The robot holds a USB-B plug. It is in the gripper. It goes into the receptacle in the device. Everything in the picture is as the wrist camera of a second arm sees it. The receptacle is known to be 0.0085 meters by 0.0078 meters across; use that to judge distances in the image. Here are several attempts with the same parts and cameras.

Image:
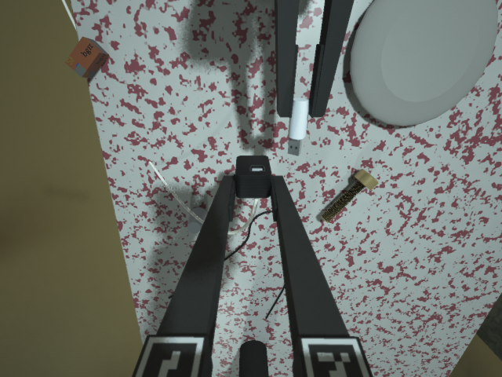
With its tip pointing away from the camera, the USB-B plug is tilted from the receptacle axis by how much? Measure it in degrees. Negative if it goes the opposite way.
3
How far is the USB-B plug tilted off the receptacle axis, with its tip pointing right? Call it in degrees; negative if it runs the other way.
0
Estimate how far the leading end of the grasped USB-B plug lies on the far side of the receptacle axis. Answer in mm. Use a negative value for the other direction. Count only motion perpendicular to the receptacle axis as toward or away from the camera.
23
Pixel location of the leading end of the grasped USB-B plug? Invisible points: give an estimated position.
(294, 153)
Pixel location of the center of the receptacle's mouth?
(257, 167)

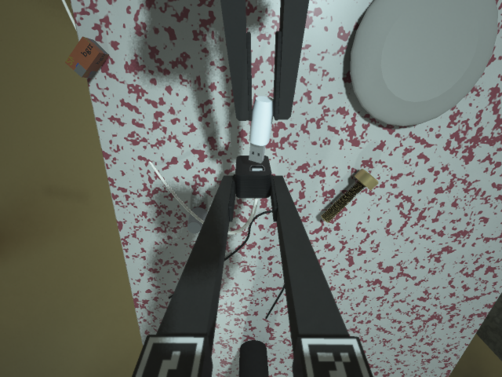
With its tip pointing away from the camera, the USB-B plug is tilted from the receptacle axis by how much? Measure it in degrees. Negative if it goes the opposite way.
7
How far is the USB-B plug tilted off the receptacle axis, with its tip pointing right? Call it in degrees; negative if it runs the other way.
-6
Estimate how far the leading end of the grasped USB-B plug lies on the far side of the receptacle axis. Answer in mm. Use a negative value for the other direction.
-2
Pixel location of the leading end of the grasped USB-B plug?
(256, 159)
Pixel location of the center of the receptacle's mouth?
(257, 167)

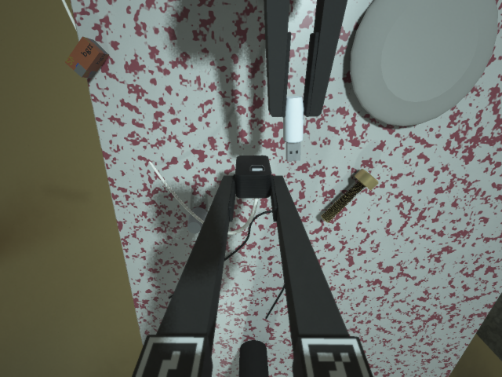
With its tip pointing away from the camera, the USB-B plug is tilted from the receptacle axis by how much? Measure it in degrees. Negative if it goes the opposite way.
-2
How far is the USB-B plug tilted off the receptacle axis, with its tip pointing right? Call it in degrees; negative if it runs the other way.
4
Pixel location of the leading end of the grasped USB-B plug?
(292, 158)
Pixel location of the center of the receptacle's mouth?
(257, 167)
